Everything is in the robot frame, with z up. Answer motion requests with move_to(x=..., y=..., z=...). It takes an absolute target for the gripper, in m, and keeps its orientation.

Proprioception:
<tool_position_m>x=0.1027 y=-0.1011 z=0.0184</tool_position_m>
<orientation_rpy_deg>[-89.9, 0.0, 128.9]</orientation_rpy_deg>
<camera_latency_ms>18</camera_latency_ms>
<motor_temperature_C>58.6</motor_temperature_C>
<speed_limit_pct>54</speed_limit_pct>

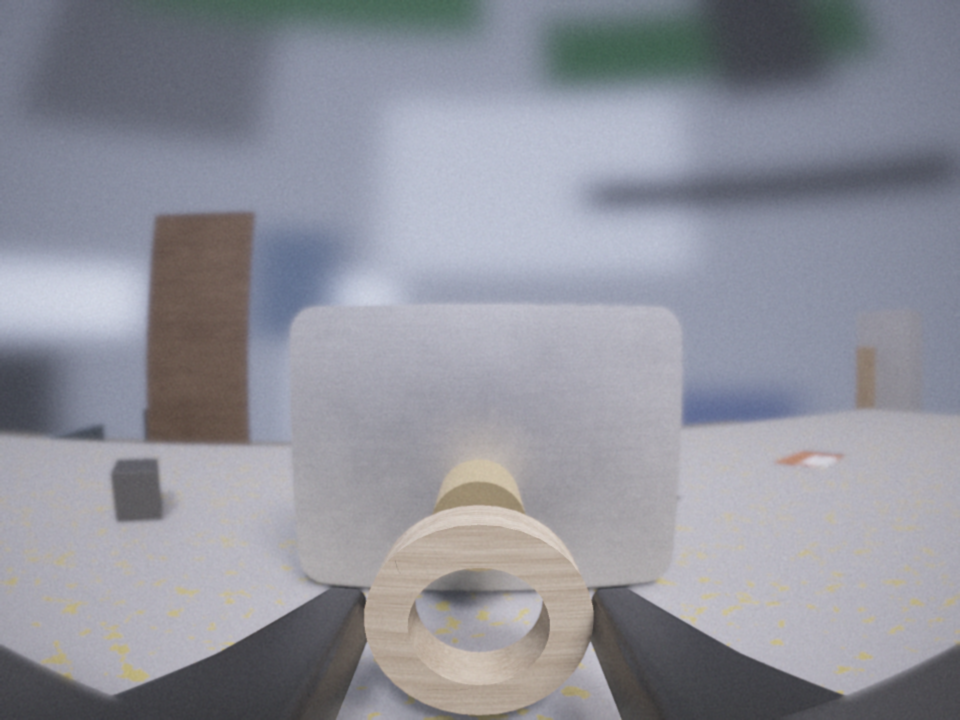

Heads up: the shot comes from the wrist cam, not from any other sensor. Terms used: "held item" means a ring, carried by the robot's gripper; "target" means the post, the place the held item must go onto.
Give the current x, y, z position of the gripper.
x=0.1027 y=-0.1011 z=0.0184
